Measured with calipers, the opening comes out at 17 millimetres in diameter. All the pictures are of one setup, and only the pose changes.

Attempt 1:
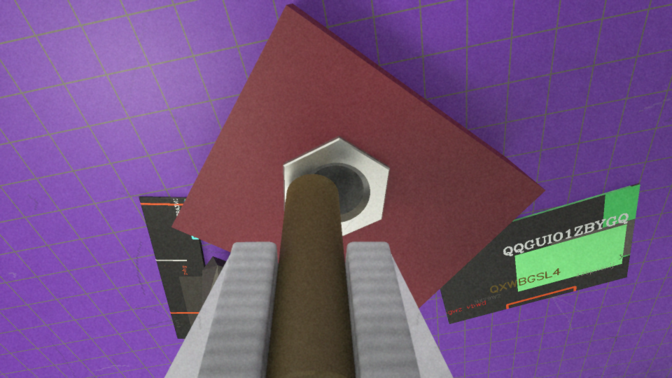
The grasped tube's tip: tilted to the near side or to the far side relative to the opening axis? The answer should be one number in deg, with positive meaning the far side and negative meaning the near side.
-7
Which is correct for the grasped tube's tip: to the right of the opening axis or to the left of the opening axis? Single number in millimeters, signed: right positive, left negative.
-6.5
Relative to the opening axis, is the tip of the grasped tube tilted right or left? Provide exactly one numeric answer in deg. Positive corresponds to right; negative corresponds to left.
0
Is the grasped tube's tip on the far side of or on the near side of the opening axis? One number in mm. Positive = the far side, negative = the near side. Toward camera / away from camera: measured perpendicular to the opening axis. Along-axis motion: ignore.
-1.5
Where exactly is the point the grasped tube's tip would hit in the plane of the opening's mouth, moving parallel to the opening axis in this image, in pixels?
(312, 190)

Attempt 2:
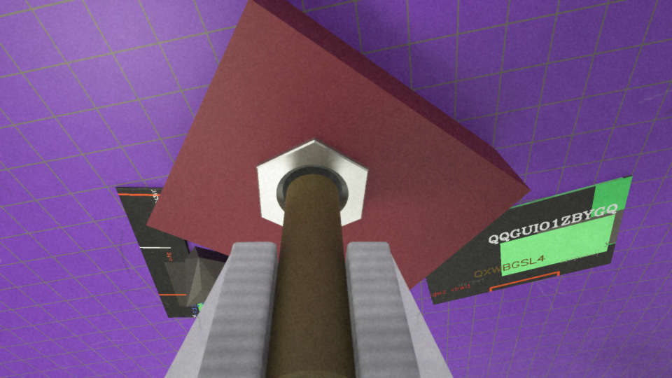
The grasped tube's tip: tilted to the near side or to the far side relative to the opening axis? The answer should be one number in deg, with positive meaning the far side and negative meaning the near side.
0
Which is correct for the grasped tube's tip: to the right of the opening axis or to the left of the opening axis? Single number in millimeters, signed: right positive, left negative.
0.0
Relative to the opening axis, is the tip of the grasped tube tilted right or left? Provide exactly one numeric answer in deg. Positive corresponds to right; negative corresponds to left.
0
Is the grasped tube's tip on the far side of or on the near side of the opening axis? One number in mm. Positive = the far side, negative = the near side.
0.0
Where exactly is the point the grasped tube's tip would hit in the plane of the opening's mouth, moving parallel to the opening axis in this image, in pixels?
(312, 195)

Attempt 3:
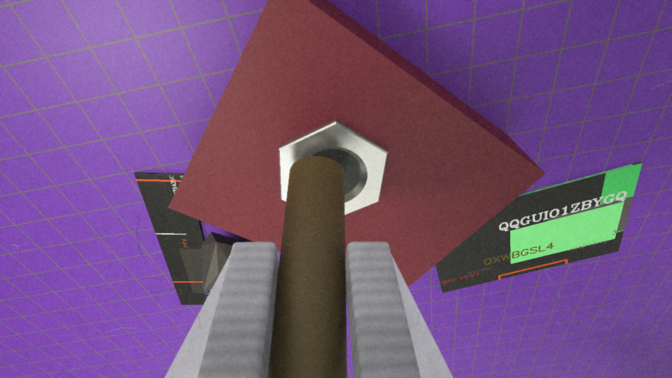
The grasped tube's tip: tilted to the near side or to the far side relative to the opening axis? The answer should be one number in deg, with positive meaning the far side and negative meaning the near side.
-17
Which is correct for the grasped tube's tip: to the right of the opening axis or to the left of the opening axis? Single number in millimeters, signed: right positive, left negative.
-4.2
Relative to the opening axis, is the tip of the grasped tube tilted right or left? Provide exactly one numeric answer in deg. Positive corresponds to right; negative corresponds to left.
3
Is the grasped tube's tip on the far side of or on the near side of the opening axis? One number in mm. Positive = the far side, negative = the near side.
-4.6
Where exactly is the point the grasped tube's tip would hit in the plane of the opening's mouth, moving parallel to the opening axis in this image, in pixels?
(316, 164)

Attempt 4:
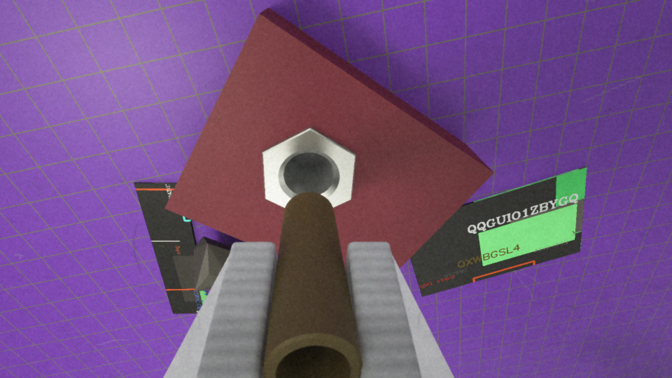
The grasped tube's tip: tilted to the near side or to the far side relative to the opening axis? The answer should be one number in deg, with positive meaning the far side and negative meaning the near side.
10
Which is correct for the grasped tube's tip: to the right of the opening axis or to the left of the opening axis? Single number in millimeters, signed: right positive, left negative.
-0.2
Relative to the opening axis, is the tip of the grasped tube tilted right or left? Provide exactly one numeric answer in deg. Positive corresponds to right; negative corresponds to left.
0
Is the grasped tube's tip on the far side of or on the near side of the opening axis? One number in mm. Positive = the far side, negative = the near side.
2.0
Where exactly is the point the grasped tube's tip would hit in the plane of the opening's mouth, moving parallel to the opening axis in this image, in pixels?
(308, 183)

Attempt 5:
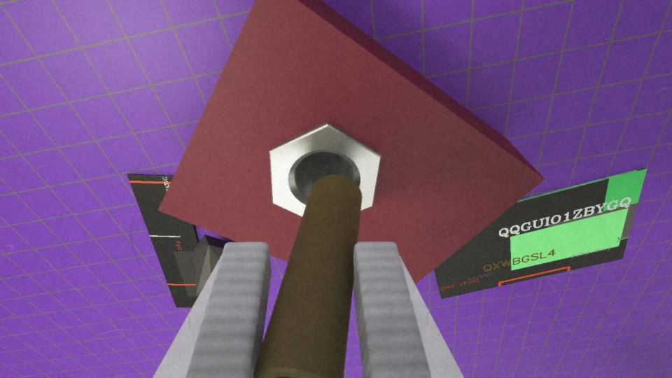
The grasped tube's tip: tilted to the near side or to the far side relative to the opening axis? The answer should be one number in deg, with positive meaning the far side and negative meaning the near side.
0
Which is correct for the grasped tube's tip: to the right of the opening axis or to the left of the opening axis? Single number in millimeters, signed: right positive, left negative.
3.1
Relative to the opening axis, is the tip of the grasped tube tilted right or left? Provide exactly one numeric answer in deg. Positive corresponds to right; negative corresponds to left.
9
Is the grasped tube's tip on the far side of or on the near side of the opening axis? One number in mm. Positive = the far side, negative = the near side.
3.5
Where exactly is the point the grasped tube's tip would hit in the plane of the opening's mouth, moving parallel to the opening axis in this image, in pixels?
(335, 191)

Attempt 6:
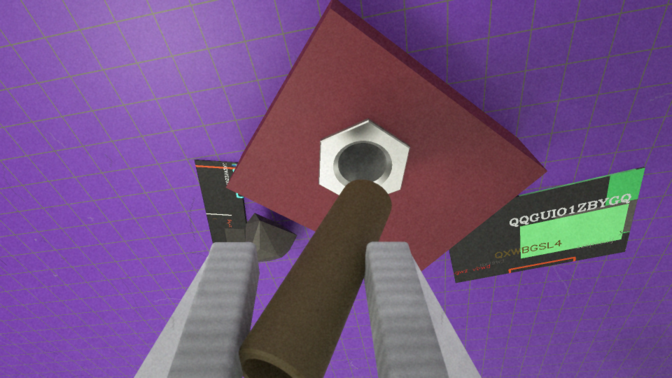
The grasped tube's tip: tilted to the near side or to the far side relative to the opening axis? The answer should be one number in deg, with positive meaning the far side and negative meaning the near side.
4
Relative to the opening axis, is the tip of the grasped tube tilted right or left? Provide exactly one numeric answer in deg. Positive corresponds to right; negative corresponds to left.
20
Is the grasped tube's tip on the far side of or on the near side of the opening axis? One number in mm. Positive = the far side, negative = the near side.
-3.9
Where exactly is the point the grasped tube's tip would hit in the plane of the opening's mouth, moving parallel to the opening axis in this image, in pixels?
(362, 157)

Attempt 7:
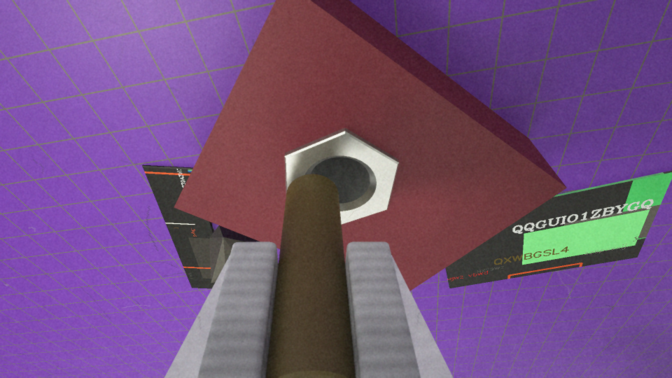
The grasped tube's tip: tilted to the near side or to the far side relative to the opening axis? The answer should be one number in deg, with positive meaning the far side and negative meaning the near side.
5
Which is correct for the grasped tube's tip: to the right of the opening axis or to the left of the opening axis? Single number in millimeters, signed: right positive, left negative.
-7.4
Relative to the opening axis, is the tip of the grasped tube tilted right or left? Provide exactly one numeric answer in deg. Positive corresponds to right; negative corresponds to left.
-3
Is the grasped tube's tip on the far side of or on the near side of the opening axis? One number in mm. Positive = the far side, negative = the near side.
3.3
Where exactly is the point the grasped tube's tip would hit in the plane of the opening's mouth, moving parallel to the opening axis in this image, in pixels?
(312, 193)

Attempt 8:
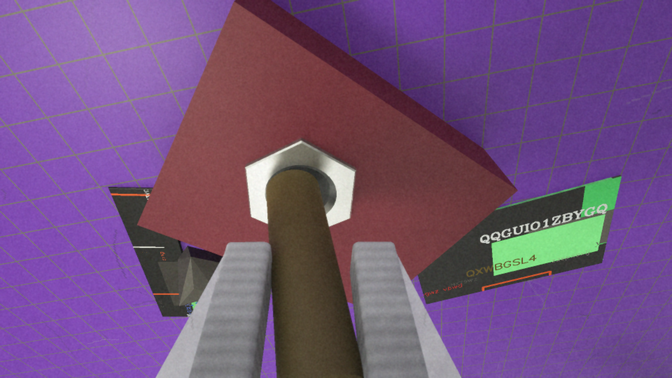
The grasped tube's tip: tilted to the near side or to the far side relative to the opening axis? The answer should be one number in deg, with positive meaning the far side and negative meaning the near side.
-3
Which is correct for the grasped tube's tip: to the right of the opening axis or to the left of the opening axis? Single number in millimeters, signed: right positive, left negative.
-2.3
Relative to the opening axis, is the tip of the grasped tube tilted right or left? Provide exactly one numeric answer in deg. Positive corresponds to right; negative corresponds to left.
-9
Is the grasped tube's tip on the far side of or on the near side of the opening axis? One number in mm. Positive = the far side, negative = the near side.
-2.4
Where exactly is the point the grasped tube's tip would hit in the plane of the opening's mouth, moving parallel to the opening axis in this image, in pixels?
(293, 187)
